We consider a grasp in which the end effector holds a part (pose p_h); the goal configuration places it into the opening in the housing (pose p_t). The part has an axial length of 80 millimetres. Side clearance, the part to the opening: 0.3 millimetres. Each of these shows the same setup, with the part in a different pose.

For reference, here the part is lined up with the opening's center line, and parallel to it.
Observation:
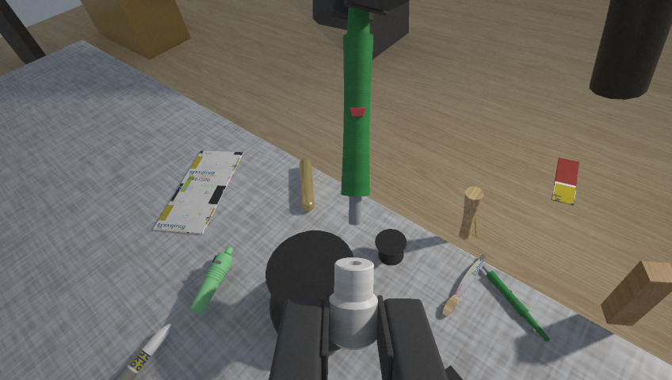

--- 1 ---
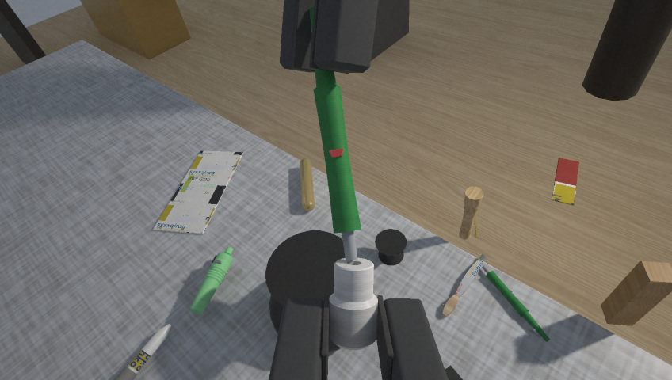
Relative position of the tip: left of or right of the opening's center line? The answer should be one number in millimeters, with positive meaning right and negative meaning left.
-0.8

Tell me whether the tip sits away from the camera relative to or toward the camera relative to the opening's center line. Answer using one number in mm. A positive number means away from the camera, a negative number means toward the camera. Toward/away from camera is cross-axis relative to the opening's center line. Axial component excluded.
0.8

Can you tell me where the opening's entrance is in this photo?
[354, 262]

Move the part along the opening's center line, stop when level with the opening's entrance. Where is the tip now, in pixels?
[351, 262]

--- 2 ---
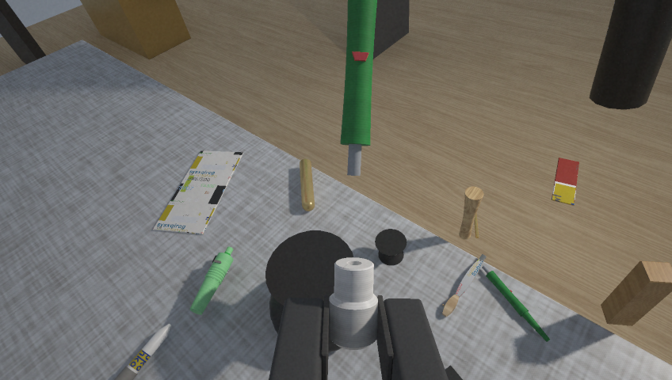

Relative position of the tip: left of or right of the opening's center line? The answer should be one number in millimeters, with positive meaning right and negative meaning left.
-0.6

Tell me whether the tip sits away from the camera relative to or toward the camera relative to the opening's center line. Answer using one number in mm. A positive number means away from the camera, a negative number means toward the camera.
-3.3

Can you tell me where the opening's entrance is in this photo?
[354, 262]

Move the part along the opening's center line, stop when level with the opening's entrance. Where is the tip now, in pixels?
[352, 266]
